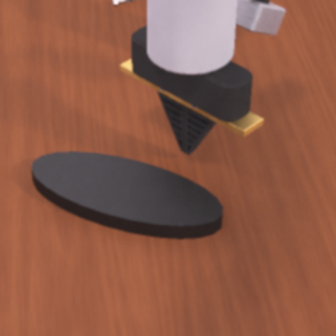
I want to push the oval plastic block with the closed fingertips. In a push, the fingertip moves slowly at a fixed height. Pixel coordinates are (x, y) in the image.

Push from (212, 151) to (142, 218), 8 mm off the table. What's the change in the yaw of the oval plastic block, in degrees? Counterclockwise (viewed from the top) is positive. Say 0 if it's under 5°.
-35
